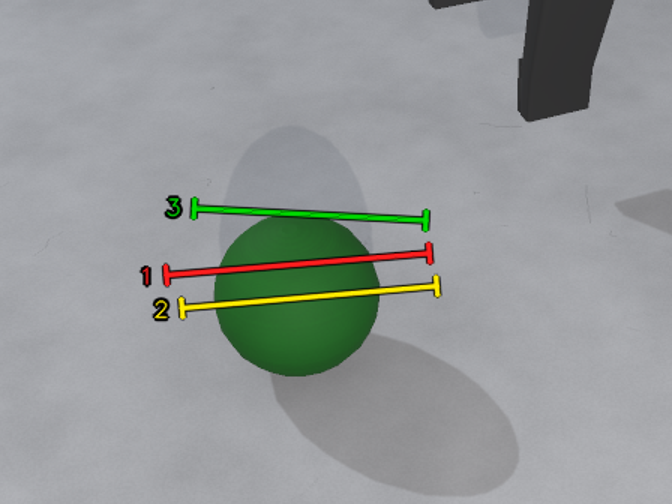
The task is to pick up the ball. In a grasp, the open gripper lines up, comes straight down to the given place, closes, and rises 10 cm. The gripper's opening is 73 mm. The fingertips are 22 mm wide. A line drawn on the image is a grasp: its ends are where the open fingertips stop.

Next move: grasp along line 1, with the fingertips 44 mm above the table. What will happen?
It slips out of the fingers as they lift.
